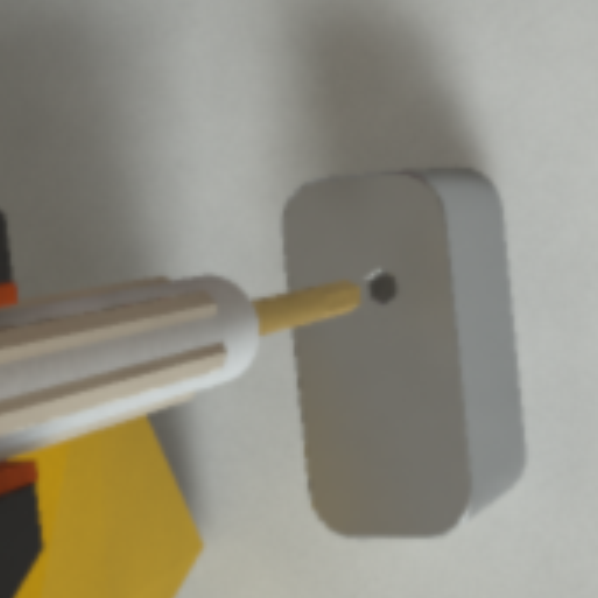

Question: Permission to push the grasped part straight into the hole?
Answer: Yes. It's lined up and straight, so guide it straight in.

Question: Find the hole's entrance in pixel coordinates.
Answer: (381, 287)

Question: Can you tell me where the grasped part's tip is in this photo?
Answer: (348, 295)

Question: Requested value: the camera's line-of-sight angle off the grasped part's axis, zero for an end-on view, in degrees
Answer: 25 degrees

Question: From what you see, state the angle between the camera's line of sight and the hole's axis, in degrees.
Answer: 24 degrees

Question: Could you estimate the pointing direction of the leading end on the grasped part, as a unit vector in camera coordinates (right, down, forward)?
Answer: [0.30, -0.08, 0.95]

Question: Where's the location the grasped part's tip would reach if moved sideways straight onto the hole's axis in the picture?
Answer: (348, 295)

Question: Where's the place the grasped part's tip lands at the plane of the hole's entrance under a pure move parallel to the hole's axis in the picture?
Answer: (381, 287)
